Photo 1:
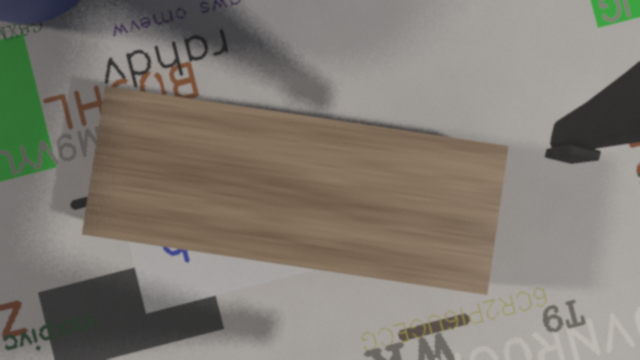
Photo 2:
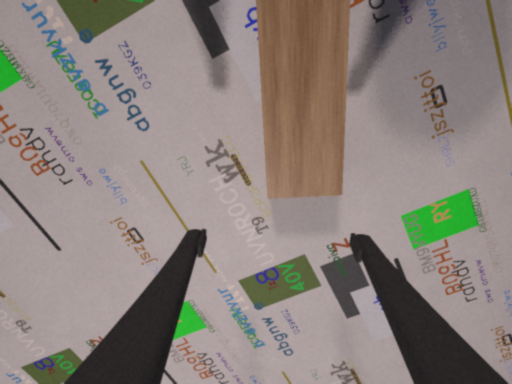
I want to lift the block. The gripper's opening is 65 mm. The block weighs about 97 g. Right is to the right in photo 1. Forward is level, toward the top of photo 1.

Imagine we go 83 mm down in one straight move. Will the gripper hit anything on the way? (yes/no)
yes
